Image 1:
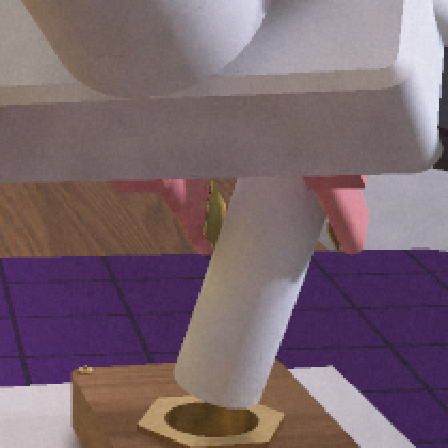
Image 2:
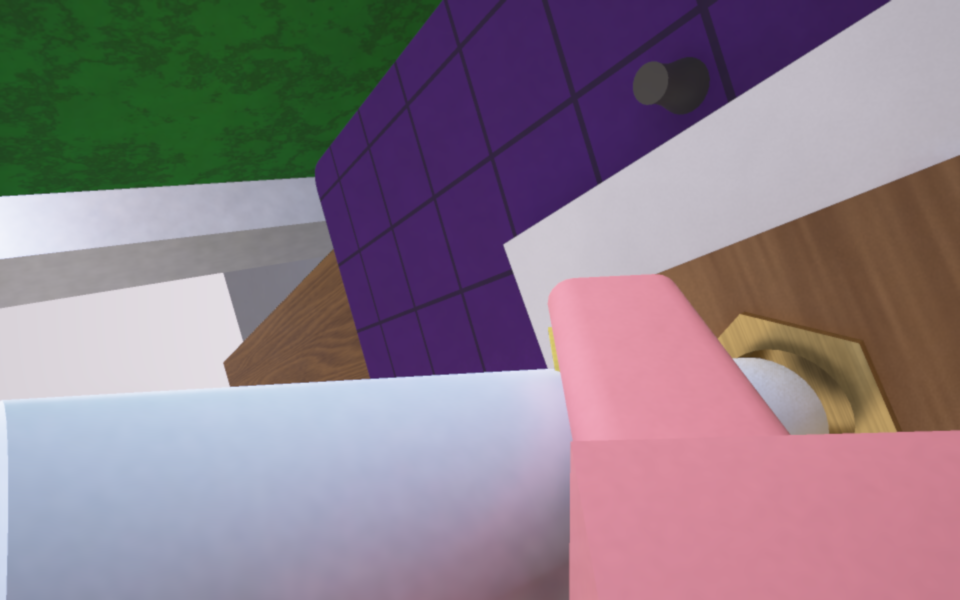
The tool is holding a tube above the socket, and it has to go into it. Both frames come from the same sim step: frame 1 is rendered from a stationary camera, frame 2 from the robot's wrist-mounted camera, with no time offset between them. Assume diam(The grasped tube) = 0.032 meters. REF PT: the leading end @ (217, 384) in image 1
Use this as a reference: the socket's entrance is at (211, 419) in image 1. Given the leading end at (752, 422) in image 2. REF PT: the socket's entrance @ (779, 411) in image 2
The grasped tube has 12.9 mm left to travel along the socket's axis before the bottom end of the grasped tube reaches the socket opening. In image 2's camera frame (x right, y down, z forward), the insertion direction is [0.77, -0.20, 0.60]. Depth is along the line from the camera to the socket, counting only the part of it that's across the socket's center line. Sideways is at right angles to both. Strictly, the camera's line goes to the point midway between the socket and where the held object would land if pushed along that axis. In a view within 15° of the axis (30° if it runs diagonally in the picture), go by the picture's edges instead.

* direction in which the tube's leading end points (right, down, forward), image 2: [0.71, 0.06, 0.70]
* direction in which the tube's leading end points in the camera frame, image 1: [-0.27, 0.87, 0.42]
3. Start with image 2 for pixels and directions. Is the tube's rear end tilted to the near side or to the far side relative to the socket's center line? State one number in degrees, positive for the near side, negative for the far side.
15.7
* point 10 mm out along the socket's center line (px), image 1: (212, 392)
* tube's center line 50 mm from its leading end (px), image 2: (660, 452)
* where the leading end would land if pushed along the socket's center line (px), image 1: (215, 418)
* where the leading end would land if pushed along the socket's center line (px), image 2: (775, 405)
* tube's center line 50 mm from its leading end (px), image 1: (260, 259)
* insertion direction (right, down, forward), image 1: [-0.02, 0.95, 0.30]
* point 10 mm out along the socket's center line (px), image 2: (762, 424)
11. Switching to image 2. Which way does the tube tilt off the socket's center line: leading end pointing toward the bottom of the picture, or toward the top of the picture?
down
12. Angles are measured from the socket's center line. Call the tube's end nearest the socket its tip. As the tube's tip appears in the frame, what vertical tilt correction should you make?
Tip tilted up
